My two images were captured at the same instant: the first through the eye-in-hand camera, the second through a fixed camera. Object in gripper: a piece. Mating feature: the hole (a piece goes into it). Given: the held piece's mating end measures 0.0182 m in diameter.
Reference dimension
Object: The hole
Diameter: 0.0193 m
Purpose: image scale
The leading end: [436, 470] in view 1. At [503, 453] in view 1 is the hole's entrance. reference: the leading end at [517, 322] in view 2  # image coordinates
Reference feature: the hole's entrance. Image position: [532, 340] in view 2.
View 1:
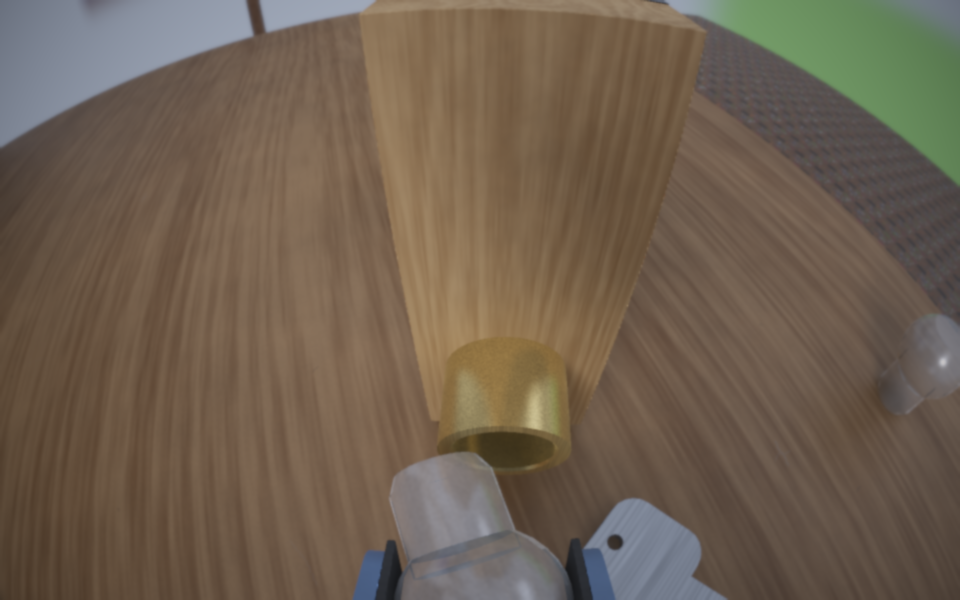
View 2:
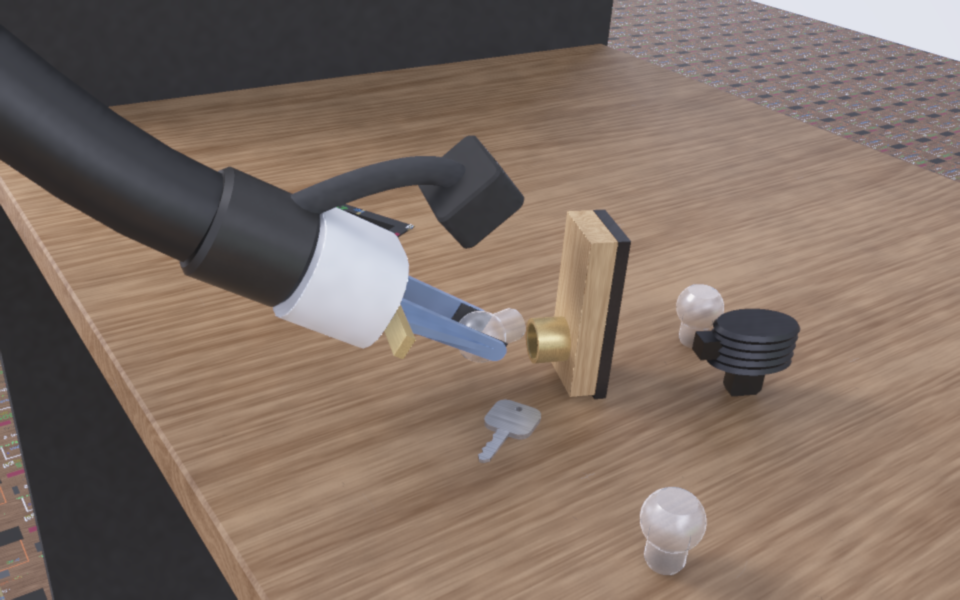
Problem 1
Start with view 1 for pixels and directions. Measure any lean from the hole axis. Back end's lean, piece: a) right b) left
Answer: a

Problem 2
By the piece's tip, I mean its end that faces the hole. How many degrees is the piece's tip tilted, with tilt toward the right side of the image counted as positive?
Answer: -21.5°

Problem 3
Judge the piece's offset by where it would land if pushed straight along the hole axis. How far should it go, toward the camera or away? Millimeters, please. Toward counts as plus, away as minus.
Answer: -4.8 mm

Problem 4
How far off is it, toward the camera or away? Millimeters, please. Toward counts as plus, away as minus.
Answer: +4.8 mm

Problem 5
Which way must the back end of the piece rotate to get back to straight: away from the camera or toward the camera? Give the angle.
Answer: Toward the camera, 3.6°

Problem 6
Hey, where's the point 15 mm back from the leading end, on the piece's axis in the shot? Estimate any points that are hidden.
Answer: [463, 552]

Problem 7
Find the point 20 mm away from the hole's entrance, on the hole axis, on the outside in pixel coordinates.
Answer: [501, 559]

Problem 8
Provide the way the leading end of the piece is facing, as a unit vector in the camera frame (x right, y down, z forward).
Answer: [-0.32, -0.76, 0.57]

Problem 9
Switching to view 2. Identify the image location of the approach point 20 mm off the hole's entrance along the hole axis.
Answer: [496, 343]

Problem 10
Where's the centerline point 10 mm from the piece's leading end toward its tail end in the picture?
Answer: [502, 328]

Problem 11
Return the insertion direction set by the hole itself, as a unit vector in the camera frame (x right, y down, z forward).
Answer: [0.97, -0.06, 0.24]

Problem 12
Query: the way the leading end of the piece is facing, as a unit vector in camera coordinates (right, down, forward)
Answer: [0.82, -0.30, 0.49]

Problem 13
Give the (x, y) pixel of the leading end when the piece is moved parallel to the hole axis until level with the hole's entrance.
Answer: [527, 321]

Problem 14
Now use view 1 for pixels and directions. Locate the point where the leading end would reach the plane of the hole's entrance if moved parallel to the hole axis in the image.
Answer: [439, 440]

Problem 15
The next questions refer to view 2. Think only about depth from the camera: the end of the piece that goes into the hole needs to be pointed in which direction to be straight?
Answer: Toward the camera

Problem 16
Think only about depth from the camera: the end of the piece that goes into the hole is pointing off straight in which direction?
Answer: Away from the camera
